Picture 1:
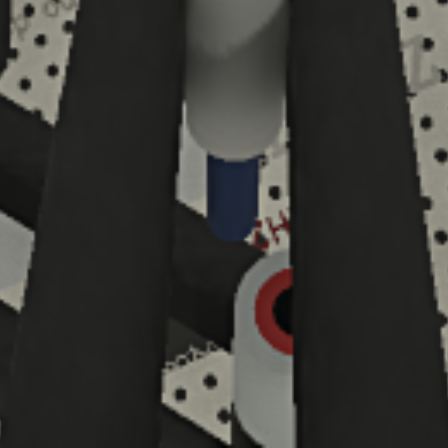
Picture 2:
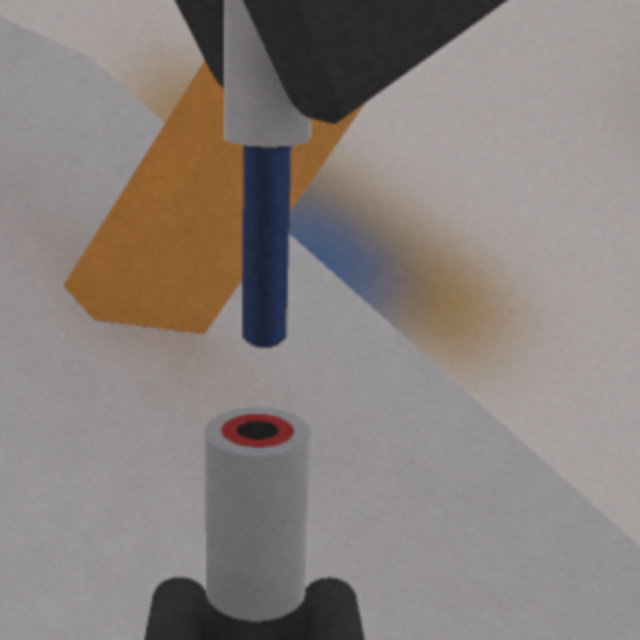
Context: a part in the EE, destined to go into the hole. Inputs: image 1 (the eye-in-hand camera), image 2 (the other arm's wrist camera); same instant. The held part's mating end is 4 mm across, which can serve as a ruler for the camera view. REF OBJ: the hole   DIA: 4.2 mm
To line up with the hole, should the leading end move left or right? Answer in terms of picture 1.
Right

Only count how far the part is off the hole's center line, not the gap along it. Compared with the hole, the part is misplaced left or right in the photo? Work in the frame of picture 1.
Left

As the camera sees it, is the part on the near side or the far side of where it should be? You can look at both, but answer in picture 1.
the far side

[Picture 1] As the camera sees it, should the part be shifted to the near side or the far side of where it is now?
the near side
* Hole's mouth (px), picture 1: [297, 311]
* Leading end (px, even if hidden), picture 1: [232, 220]
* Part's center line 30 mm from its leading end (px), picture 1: [236, 29]
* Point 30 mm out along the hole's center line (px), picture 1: [313, 147]
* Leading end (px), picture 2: [264, 342]
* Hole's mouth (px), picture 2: [257, 430]
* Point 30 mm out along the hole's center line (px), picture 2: [261, 123]
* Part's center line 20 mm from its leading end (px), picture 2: [267, 113]
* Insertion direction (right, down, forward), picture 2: [0.00, 0.92, 0.40]
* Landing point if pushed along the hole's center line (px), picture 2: [262, 460]
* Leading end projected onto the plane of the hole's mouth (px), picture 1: [230, 280]
